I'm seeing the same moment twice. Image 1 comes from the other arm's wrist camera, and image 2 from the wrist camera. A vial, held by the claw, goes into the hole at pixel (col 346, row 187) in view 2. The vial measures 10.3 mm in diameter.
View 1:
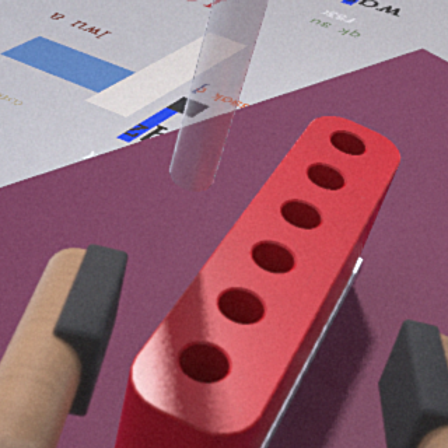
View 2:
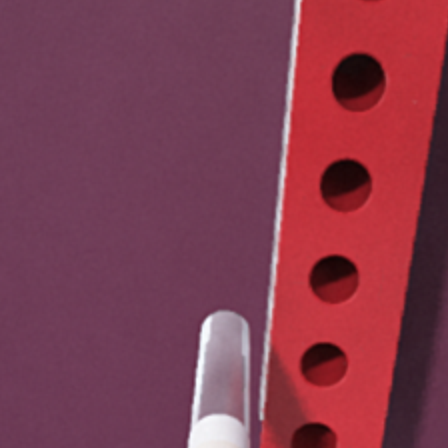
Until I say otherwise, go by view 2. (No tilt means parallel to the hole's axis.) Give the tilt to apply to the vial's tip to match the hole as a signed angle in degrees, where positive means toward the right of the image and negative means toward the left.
+2°

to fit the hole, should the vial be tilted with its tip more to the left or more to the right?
right

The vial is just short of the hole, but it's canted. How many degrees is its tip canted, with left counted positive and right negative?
+2°

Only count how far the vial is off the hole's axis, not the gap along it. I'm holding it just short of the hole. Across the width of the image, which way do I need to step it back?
To the right.

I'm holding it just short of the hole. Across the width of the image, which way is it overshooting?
To the left.

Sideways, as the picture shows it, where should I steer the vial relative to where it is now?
Further right

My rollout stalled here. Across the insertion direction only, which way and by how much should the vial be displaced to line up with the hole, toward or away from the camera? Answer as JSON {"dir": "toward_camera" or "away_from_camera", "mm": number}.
{"dir": "toward_camera", "mm": 27}
